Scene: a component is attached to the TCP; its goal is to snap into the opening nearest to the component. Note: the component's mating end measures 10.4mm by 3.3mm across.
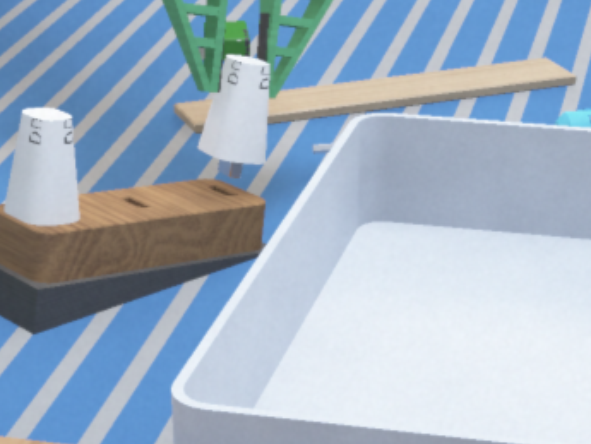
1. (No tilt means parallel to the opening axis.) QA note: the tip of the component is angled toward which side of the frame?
Left

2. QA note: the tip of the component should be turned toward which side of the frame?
Right

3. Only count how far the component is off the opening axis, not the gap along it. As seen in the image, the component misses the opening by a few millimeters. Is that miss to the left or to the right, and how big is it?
To the right, 1.4 mm
